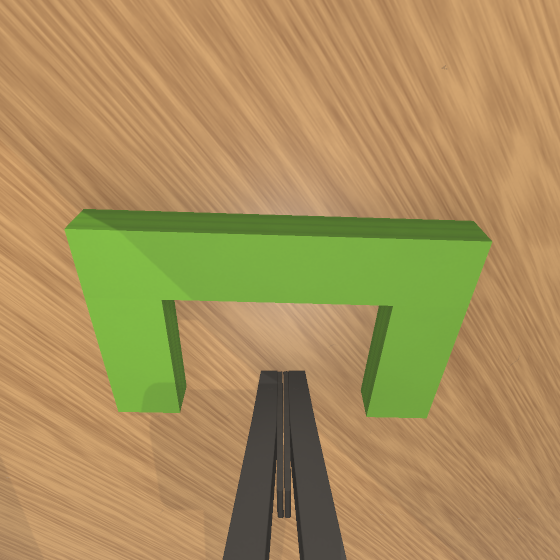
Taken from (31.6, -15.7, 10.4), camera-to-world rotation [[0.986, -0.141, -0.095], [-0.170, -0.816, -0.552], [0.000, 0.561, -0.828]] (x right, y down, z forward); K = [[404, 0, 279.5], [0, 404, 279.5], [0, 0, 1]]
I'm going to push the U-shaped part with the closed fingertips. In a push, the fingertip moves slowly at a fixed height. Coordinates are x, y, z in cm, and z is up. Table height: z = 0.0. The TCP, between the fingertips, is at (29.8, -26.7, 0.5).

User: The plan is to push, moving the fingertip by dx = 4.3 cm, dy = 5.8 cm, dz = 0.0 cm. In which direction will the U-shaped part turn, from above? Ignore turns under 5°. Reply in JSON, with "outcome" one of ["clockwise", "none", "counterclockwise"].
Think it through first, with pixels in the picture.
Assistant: The push goes from (283, 385) to (403, 221).
In the picture, it goes mostly up.
The center of mass is at (277, 307).
The push's line passes right of the center of mass.
Pushing up, right of the center of mass, turns it counterclockwise.
Answer: {"outcome": "counterclockwise"}

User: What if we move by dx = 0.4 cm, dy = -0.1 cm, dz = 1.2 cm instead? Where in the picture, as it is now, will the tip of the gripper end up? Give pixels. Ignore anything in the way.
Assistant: (296, 414)

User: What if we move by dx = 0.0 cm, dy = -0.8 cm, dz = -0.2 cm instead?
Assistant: (286, 396)

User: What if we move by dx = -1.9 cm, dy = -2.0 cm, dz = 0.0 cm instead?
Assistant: (243, 424)

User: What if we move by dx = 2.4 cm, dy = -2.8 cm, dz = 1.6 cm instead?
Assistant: (362, 464)

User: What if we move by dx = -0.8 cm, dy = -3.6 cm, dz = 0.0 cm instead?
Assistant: (277, 446)

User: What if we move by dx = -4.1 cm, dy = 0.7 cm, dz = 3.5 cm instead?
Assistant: (137, 481)
